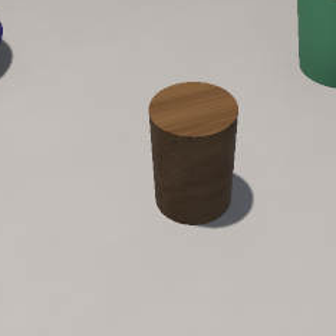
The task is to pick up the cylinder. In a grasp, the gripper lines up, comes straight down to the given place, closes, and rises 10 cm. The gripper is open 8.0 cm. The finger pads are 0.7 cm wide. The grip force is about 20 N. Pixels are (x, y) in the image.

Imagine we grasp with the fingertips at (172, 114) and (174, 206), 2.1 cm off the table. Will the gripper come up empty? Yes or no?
No
